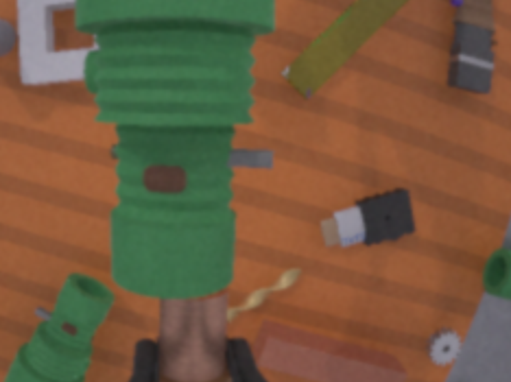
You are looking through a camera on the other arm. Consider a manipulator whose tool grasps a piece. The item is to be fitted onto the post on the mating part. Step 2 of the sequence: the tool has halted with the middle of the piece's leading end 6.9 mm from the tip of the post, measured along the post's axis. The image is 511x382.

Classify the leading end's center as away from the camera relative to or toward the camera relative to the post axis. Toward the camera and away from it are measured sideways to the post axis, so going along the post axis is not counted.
Toward

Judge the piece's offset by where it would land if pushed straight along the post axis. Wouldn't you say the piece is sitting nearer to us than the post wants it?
Yes

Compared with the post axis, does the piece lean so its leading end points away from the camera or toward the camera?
Away

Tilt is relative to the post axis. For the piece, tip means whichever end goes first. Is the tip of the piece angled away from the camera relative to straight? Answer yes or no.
yes
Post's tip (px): [193, 287]
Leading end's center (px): [172, 274]
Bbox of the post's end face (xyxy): [159, 275, 228, 300]
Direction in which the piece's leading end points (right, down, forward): [-0.01, 0.97, 0.23]
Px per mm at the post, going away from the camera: 1.3
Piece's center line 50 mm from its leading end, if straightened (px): [173, 68]
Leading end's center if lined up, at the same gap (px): [194, 263]
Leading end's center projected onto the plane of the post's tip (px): [172, 300]
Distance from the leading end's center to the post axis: 11 mm
